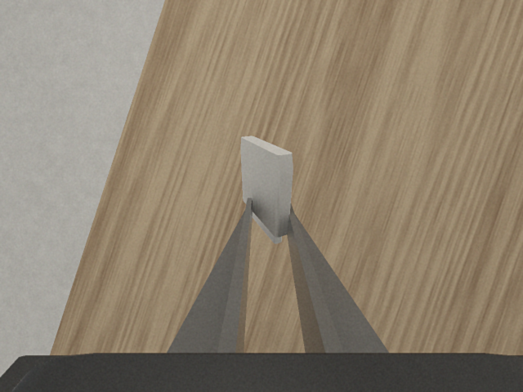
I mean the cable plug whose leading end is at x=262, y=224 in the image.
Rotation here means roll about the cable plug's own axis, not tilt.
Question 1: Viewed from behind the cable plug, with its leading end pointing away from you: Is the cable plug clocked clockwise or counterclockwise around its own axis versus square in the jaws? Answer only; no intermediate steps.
counterclockwise
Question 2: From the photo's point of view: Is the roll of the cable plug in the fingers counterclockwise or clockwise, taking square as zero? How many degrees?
26° counterclockwise
